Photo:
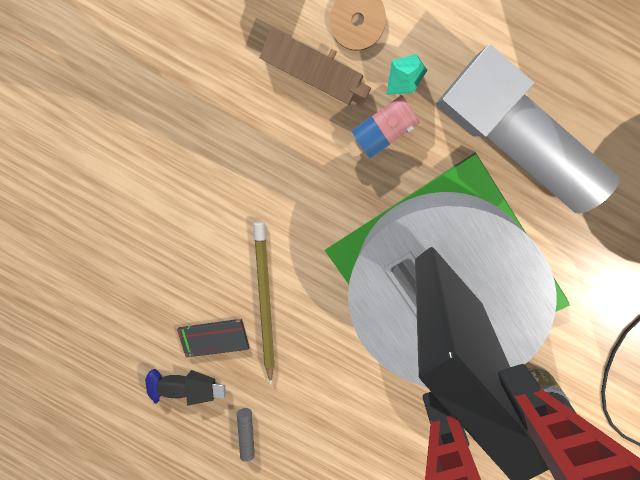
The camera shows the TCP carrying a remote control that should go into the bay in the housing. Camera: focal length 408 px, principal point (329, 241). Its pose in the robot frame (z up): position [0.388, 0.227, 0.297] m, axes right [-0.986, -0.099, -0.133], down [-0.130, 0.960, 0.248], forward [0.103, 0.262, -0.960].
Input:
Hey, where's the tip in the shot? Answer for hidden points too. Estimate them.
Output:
(448, 282)
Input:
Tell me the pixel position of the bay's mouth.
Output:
(420, 294)
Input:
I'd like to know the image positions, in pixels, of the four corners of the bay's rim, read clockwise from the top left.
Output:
(389, 269), (409, 258), (450, 318), (430, 328)
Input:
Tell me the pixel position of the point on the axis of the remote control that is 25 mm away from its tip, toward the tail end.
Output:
(452, 297)
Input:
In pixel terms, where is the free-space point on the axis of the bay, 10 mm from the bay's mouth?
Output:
(420, 301)
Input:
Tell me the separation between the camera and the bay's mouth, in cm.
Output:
26.3 cm
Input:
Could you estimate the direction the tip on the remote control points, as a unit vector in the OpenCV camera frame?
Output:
[0.19, -0.23, 0.95]
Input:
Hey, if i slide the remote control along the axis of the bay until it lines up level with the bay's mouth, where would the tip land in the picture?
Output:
(447, 274)
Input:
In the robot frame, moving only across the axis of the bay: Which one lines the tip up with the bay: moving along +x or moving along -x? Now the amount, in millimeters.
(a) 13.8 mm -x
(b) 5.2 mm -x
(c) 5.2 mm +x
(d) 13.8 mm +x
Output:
d
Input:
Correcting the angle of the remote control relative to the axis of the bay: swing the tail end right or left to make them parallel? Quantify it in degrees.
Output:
0.8° left
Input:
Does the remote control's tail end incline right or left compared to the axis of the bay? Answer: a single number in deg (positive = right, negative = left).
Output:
0.8
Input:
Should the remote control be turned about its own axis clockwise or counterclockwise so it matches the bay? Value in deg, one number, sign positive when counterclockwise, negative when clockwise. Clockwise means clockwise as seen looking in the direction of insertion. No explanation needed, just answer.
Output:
-7.7
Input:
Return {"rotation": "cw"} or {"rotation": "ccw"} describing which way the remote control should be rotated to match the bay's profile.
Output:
{"rotation": "cw"}
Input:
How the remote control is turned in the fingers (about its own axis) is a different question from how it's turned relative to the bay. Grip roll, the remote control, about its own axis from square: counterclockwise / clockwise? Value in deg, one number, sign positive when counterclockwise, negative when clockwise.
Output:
21.0
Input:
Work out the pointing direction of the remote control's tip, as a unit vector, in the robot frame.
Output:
[-0.06, 0.01, -1.00]
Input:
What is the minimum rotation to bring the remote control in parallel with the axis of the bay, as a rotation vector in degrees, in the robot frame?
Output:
[-3, 0, 0]
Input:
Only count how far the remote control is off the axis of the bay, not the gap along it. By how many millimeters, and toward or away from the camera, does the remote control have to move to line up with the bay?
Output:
11.3 mm away from the camera.
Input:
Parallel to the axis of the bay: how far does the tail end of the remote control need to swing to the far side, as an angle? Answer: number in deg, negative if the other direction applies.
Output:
3.2
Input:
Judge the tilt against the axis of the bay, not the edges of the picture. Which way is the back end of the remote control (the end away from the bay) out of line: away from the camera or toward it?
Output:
Toward it
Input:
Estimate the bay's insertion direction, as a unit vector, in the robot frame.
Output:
[-0.06, -0.05, -1.00]
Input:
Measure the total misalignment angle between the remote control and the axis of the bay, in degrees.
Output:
3.3
